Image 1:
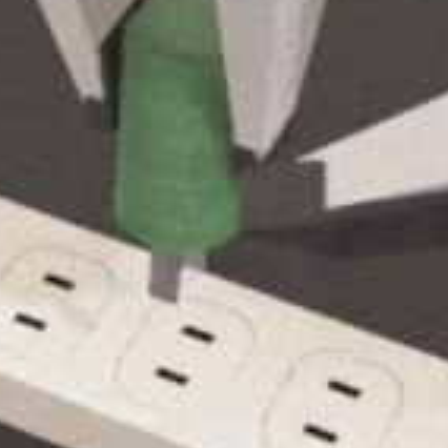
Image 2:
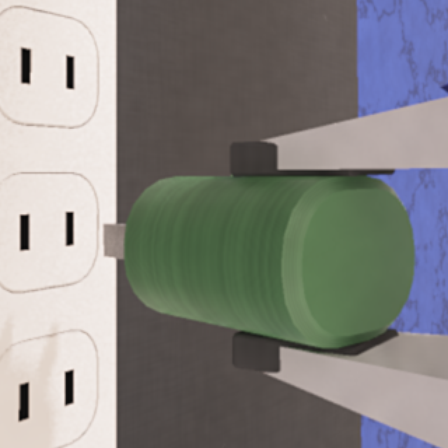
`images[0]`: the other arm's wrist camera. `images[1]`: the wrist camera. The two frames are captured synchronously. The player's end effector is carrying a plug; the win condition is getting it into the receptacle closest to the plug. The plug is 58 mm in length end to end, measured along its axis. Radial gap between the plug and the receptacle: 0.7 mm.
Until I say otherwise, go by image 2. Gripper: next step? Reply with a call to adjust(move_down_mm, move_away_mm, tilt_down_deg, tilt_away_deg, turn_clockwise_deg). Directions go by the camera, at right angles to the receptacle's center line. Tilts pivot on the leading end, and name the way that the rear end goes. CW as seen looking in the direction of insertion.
adjust(-0.5, -0.5, -2, 15, 1)
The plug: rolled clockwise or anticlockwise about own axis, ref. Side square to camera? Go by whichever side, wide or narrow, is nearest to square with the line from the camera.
anticlockwise
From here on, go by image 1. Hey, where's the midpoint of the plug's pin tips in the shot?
(177, 284)
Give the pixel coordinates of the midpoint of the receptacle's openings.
(185, 355)
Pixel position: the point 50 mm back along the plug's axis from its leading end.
(197, 58)
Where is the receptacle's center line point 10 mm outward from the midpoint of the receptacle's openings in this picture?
(183, 325)
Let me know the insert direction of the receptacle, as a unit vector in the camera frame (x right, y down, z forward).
[0.00, 0.54, 0.84]
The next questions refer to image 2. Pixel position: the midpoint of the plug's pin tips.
(132, 237)
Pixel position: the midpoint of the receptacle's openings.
(48, 230)
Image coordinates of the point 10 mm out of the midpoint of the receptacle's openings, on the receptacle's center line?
(81, 232)
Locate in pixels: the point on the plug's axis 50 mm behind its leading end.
(321, 256)
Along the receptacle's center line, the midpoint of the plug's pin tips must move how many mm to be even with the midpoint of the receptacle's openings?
24 mm
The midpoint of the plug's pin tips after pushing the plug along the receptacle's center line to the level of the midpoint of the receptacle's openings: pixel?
(49, 233)
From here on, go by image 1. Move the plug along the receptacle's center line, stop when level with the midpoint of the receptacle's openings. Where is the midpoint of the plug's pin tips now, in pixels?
(181, 355)
